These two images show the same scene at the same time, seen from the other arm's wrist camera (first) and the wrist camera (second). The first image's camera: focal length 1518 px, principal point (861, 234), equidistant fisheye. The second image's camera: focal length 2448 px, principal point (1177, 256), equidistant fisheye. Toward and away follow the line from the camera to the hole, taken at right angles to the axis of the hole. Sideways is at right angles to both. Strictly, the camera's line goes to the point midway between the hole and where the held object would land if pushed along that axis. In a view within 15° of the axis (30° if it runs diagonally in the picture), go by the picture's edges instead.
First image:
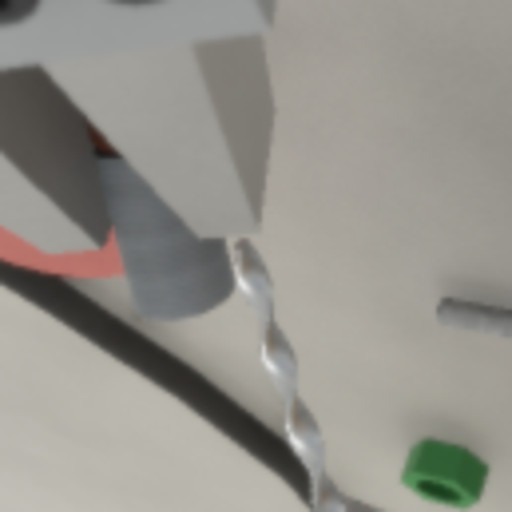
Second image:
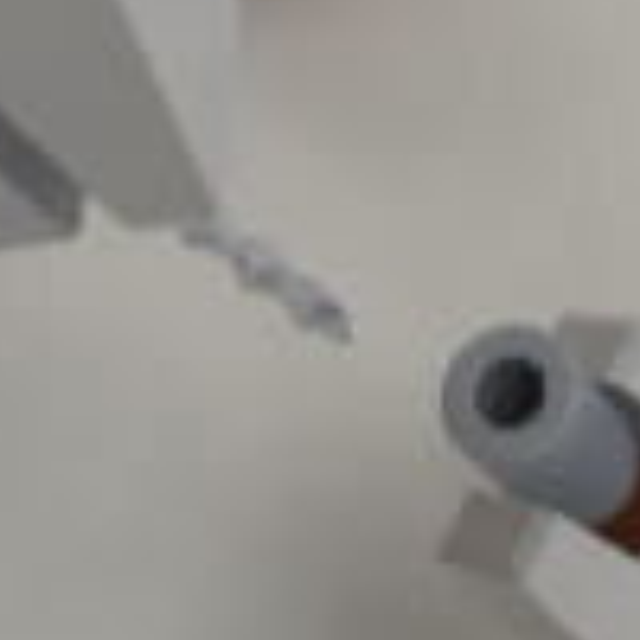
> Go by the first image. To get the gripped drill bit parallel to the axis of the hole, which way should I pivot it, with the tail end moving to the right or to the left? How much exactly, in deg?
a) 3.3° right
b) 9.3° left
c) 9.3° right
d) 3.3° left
d
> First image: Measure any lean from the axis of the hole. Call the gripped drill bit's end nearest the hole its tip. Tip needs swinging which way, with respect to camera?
Toward the camera.
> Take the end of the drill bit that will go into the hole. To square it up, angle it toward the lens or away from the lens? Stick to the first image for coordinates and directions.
Toward the lens
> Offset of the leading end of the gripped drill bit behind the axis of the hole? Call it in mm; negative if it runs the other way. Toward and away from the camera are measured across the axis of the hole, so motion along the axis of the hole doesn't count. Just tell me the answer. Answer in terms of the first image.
10.7
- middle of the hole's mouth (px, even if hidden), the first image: (186, 299)
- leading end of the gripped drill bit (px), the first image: (241, 243)
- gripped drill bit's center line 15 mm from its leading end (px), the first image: (290, 394)
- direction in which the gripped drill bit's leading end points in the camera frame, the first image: [-0.16, -0.92, -0.36]
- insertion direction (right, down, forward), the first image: [-0.07, -0.91, -0.41]
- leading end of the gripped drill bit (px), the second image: (333, 327)
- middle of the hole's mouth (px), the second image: (507, 391)
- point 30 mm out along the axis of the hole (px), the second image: (324, 178)
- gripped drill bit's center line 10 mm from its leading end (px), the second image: (271, 279)
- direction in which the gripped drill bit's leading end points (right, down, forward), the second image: [0.04, 0.30, 0.95]
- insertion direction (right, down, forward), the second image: [0.05, 0.39, 0.92]
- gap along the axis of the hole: 0.5 mm
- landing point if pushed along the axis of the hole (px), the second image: (336, 330)
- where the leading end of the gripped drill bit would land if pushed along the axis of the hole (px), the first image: (240, 237)
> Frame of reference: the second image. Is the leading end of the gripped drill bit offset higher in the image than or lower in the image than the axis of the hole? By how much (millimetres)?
4.0 mm higher
